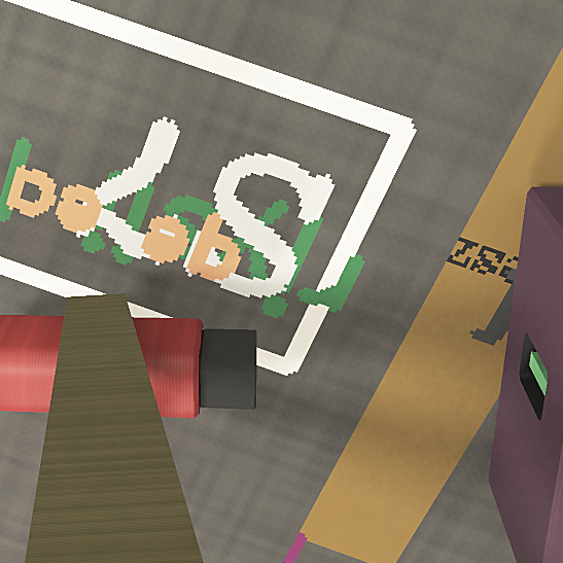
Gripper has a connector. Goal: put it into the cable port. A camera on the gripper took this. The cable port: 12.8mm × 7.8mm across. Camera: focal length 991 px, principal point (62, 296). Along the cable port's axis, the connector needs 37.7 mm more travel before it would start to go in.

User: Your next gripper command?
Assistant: It's lined up and straight, so slide it straight in.
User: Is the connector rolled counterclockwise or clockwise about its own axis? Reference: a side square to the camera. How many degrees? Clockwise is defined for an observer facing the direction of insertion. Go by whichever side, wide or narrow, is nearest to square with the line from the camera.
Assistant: clockwise, 29.6 deg
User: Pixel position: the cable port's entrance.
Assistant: (532, 375)
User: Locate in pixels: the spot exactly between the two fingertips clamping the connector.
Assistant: (99, 348)
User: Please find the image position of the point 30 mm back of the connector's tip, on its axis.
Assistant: (55, 362)
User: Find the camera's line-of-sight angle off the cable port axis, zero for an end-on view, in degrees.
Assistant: 75.5 deg
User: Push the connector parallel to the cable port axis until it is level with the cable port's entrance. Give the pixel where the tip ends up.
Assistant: (532, 375)
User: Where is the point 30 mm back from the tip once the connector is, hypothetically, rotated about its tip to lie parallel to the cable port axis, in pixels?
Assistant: (55, 363)
